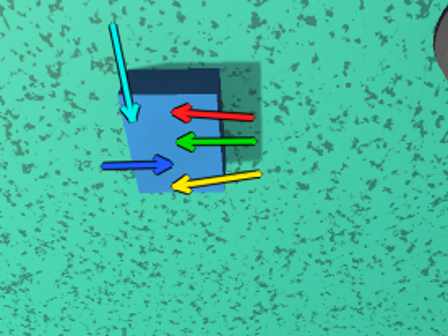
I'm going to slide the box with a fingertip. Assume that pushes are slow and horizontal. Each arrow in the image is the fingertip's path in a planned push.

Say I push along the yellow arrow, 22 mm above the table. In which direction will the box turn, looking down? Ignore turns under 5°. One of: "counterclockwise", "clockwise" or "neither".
clockwise
